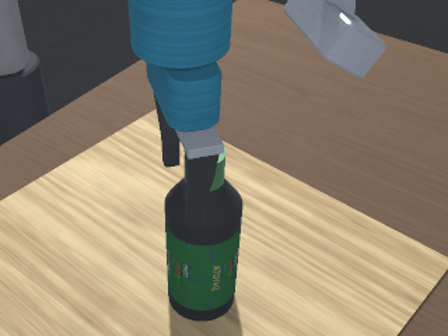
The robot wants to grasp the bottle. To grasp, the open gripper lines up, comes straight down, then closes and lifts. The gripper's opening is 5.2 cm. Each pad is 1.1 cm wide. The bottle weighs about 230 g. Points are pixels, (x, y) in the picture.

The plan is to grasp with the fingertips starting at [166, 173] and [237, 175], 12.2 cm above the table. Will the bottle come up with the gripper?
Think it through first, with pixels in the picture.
Way in: clear.
The fingers overlap it by 3.0 cm from their tips.
They meet a corner or a slope.
That's too steep for friction to hold.
Answer: No
